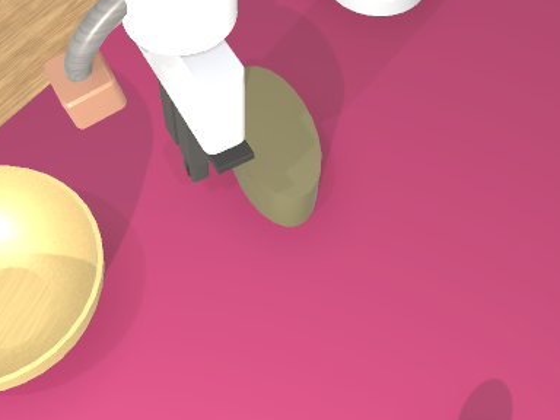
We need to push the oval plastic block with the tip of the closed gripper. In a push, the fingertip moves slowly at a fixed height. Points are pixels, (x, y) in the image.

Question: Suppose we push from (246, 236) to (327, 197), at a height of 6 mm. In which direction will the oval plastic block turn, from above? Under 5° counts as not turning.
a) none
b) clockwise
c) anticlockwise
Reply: c

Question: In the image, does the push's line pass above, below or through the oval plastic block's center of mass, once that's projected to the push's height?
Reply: Below it

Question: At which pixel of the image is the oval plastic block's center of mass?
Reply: (271, 144)

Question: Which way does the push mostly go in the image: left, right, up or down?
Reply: right
